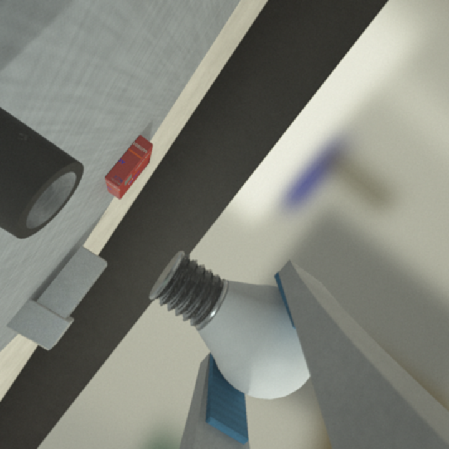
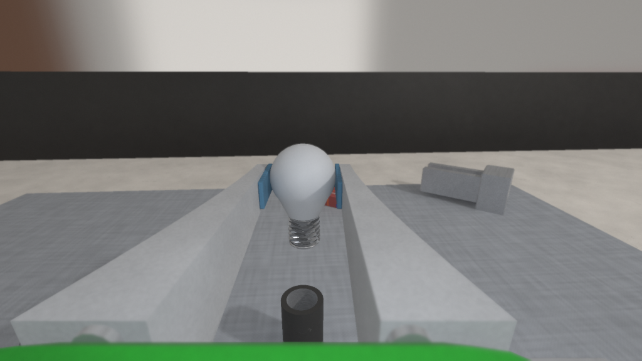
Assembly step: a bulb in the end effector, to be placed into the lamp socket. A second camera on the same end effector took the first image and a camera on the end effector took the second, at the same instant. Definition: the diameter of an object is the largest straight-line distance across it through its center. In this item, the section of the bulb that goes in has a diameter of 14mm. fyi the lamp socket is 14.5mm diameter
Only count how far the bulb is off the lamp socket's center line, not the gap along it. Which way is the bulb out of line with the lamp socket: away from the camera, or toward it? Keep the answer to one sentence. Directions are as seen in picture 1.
It is out of line away from the camera.

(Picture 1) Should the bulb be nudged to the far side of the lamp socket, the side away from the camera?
No

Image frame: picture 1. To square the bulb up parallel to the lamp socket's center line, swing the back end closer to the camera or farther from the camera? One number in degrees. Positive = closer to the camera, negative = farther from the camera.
0
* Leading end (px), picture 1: [164, 273]
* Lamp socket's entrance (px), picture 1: [52, 200]
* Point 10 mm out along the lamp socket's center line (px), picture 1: [94, 227]
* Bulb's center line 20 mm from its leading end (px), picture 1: [231, 316]
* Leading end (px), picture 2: [304, 241]
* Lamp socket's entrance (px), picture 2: [302, 298]
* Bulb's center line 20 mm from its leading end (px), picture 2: [303, 200]
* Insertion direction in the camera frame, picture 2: [0.00, 0.94, 0.33]
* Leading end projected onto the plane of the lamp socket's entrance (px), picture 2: [305, 294]
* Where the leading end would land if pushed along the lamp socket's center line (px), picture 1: [57, 202]
